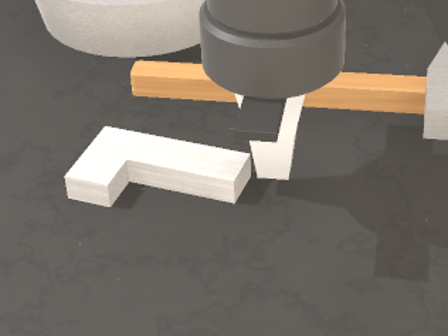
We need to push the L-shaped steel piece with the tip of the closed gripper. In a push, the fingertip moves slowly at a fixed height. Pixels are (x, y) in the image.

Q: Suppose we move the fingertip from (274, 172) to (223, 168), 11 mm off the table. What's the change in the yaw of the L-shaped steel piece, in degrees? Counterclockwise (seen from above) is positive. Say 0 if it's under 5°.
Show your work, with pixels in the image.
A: In the image, it goes mostly left.
The center of mass is at (153, 166). Projected to the push's height, it's at (152, 162).
The push's line passes through the center of mass.
Pushing left, through the center of mass, slides it with almost no turn.
Answer: 0
